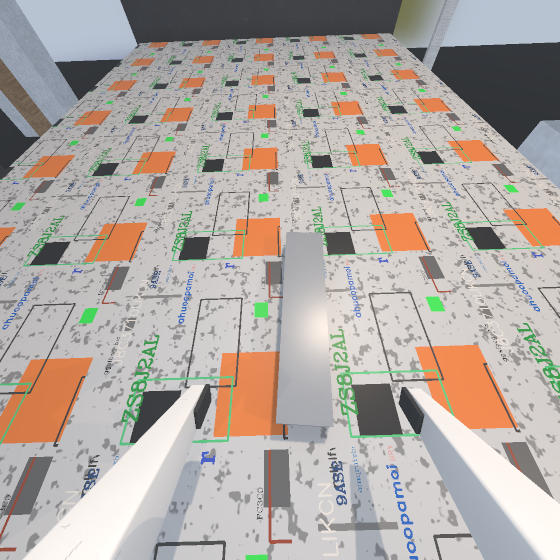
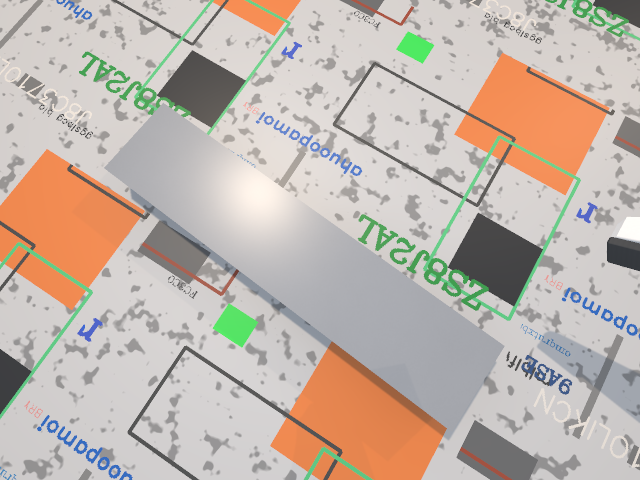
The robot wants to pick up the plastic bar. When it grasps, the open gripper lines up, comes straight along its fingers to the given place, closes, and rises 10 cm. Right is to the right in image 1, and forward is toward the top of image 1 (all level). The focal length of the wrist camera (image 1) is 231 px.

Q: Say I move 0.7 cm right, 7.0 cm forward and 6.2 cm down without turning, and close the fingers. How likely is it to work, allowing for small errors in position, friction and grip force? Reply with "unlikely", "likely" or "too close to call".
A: likely

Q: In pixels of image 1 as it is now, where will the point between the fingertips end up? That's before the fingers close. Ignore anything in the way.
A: [303, 319]

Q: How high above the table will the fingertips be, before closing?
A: 2.2 cm
